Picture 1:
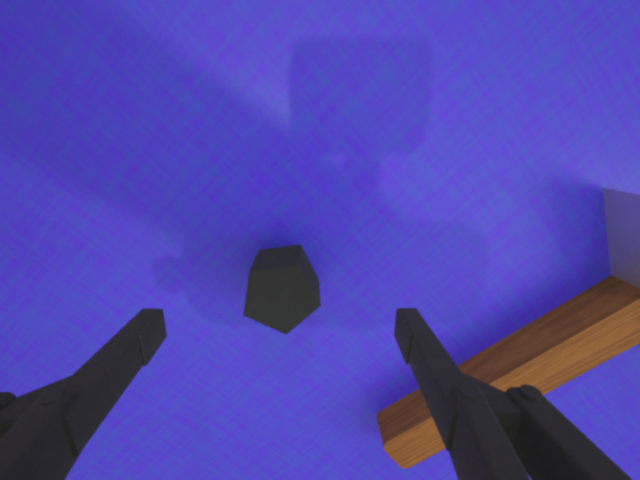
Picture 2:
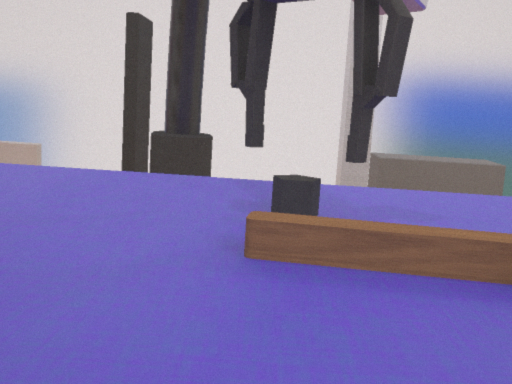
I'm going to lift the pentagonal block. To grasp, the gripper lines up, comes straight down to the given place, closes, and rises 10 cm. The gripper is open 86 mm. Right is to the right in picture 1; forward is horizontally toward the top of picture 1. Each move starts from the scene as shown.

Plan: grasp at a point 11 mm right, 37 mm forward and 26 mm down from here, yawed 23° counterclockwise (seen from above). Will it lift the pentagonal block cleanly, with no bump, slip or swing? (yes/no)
no

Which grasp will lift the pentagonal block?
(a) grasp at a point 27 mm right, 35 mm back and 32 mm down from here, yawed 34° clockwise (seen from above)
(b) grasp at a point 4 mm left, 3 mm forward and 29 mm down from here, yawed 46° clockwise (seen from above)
(b)

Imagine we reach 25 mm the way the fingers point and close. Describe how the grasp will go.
It's held firmly, and lifts cleanly.

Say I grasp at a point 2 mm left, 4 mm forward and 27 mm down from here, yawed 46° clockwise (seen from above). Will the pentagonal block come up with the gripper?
Yes.

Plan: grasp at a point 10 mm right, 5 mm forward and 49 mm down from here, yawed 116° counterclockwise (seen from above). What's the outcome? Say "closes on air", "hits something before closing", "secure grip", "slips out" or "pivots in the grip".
hits something before closing

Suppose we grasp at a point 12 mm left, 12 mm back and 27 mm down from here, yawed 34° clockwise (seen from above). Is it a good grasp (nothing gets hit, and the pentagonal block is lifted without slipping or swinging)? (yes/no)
yes

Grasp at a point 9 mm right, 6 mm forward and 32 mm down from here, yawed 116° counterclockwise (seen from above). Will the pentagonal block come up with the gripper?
Yes.

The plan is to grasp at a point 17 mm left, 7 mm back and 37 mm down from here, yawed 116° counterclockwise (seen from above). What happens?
A finger catches its edge, and pushes it aside.

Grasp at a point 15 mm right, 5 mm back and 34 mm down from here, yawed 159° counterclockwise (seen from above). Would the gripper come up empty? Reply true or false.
false
